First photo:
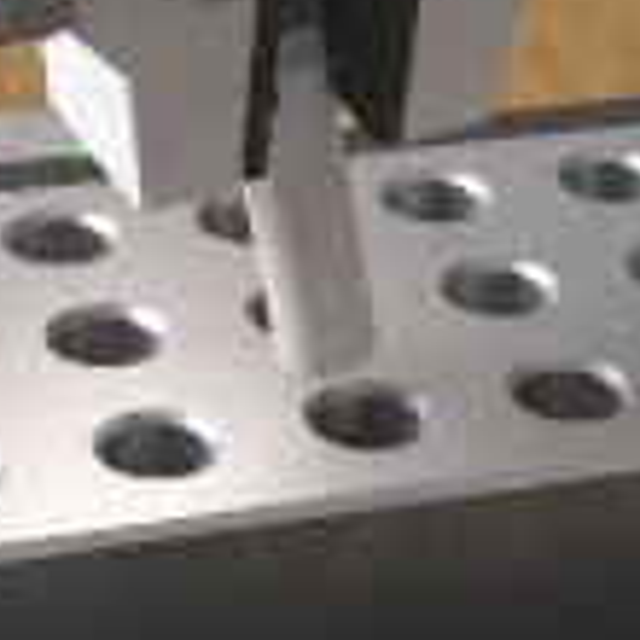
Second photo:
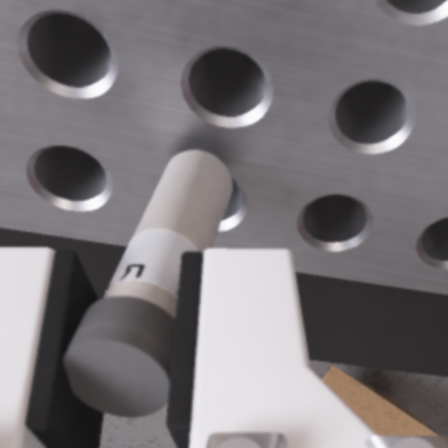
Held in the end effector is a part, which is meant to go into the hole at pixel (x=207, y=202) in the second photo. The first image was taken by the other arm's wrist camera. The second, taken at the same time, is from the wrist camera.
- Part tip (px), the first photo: (329, 355)
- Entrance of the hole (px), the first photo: (368, 415)
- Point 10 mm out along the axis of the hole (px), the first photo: (373, 315)
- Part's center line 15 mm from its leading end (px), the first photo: (299, 201)
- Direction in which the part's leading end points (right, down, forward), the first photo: [0.15, 0.88, 0.45]
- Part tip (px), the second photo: (200, 177)
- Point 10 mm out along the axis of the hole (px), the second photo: (204, 253)
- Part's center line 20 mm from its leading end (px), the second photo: (163, 267)
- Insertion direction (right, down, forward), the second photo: [-0.05, -0.82, 0.58]
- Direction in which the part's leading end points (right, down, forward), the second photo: [0.09, -0.70, 0.70]
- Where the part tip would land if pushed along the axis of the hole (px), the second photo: (201, 165)
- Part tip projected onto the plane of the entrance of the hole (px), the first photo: (328, 380)

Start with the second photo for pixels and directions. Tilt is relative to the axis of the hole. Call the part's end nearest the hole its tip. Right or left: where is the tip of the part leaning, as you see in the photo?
right

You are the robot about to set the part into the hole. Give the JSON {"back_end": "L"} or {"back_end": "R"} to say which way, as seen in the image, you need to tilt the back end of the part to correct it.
{"back_end": "R"}

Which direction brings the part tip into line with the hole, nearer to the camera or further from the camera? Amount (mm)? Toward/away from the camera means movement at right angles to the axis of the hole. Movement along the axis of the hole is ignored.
6 mm further

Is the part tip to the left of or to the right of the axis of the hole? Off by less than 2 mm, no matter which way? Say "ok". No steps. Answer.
ok

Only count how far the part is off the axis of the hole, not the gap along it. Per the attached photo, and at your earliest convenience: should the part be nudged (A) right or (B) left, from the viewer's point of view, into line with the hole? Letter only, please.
A

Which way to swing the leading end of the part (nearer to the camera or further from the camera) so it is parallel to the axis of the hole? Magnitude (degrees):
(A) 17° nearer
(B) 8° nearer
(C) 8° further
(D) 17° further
B

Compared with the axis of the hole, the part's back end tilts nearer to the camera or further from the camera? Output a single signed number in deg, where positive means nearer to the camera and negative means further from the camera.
8
